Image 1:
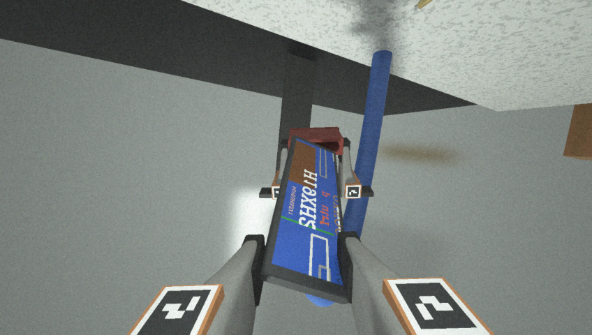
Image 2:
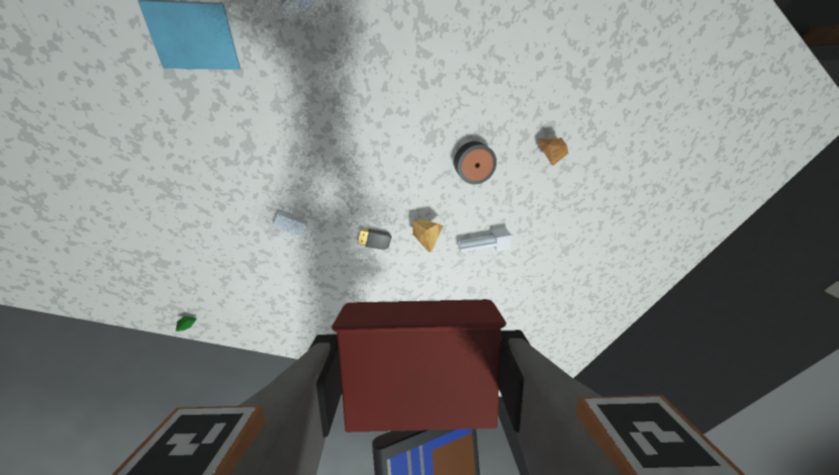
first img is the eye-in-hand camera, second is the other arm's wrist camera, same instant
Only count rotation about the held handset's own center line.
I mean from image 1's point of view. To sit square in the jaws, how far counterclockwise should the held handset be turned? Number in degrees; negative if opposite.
25
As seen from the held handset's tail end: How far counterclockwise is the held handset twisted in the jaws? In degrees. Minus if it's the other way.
-25
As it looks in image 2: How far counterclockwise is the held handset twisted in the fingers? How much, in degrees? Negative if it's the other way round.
25
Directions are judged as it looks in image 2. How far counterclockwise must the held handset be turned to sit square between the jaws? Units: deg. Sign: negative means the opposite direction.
-25
